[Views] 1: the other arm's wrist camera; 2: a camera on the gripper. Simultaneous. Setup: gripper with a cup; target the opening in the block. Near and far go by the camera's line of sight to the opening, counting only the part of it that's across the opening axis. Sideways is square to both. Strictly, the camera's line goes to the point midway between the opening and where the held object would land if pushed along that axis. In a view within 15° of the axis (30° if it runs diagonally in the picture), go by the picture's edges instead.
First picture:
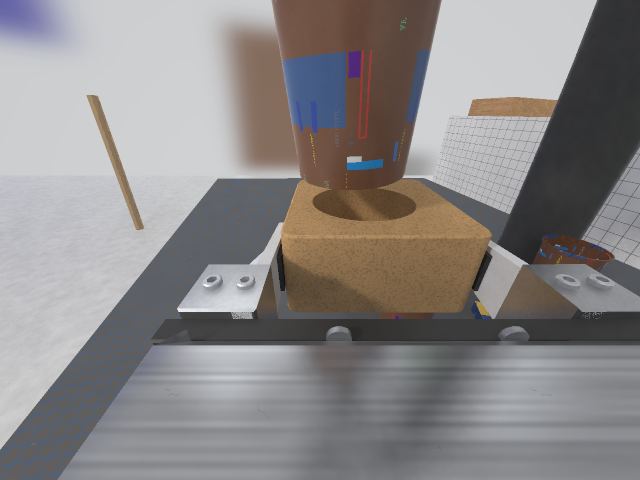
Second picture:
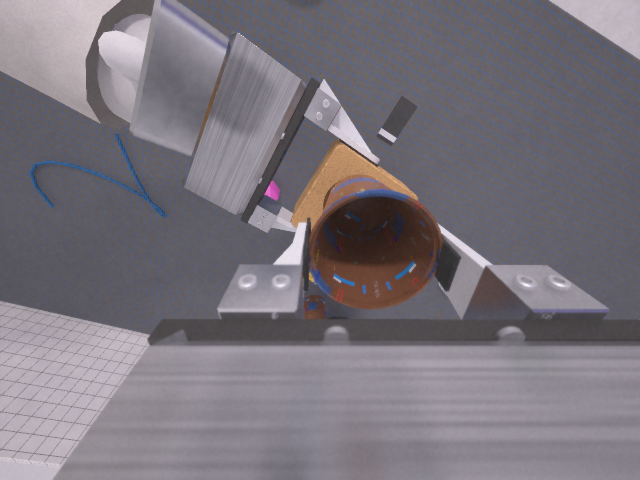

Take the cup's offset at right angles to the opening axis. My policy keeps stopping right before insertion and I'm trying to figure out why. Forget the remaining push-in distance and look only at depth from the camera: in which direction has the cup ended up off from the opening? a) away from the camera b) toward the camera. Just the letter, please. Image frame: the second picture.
b
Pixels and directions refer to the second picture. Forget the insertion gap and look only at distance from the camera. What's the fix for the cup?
Move it away from the camera.
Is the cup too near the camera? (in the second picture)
Yes
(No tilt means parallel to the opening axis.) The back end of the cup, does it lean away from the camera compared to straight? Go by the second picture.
No
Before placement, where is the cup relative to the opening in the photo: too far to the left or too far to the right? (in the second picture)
It's too far to the right.
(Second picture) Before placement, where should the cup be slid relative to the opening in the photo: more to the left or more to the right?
It should be slid more to the left.
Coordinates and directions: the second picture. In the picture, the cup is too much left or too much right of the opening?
Too much right
